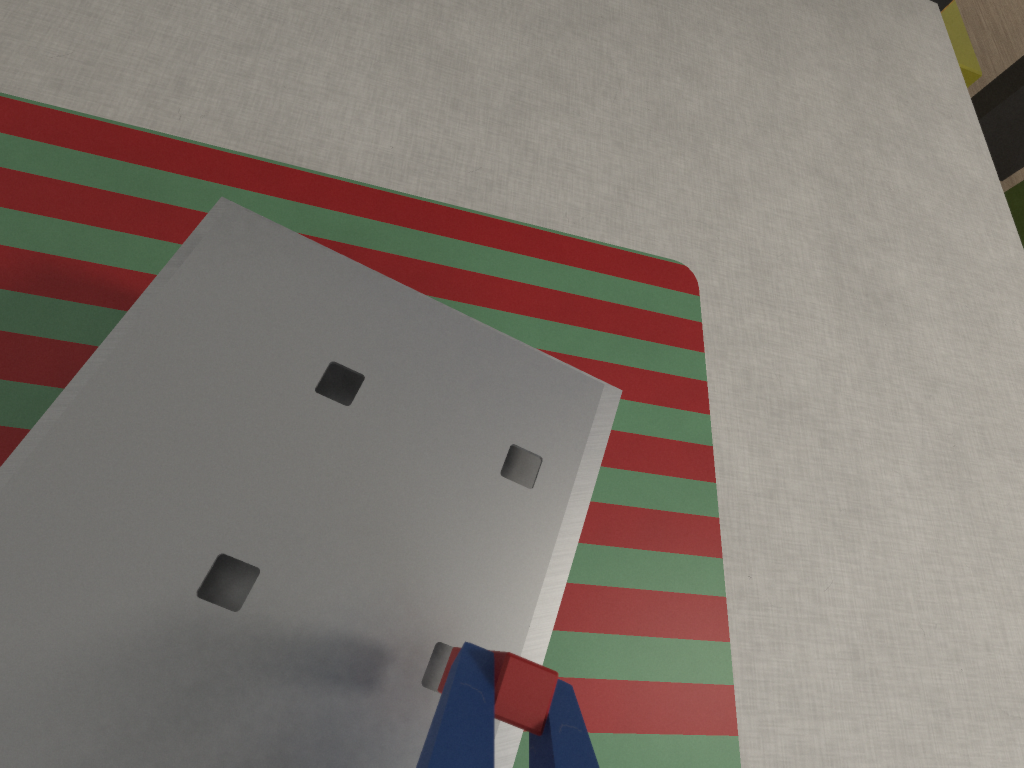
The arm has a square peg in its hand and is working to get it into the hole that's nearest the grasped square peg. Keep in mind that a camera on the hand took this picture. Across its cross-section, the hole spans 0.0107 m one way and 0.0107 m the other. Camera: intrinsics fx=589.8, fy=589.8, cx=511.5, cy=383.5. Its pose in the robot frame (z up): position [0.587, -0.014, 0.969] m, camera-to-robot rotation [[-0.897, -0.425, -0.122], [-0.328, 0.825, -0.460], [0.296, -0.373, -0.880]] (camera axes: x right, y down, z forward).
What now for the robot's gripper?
Shift the square peg 1 mm to the right. Then slide it straight in.
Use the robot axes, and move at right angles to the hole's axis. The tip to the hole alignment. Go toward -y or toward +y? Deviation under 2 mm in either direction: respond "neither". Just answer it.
neither
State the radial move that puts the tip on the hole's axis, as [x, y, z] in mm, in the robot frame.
[-0.5, -0.3, 0.0]
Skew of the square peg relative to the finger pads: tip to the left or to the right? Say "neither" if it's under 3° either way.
neither
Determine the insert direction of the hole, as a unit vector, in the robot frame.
[0.00, 0.00, -1.00]
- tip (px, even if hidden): (464, 676)
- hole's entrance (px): (448, 670)
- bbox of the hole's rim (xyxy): [419, 640, 475, 701]
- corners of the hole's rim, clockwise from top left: (436, 640), (475, 656), (459, 701), (419, 685)
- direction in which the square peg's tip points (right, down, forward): [-0.29, 0.37, 0.88]
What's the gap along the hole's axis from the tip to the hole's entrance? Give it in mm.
Hard to tell from nearly end-on: roughly 14 to 31 mm. A side view would help.
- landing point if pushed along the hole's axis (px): (446, 671)
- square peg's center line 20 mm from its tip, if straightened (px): (488, 682)
